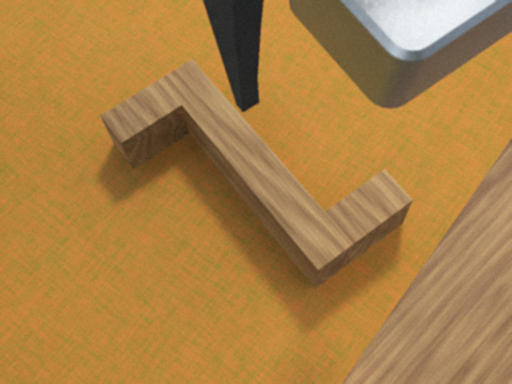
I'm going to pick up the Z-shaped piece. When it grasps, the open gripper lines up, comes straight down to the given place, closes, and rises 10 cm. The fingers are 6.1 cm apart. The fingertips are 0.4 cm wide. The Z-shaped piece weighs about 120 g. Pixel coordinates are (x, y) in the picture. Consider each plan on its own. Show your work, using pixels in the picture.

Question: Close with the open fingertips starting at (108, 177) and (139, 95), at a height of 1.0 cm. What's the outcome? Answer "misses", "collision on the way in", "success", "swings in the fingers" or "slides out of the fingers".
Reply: Way in: clear.
The fingers overlap it by 2.4 cm from their tips.
They meet a corner or a slope.
That's too steep for friction to hold.
Answer: slides out of the fingers

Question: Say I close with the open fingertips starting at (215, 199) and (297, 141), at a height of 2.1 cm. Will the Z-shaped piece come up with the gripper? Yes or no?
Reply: Way in: clear.
The fingers overlap it by 1.3 cm from their tips.
Width at the pads: 2.3 cm
Once gripped, the pads press on it head-on.
Weight: about 120 g
Center of mass: (251, 169), 0.4 cm horizontally from the middle of where it's gripped
The pads can hold that.
Answer: Yes

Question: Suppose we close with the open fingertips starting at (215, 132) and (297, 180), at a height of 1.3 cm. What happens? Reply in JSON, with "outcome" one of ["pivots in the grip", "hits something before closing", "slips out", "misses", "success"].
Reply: Way in: a finger hits the Z-shaped piece at (209, 116).
Answer: {"outcome": "hits something before closing"}
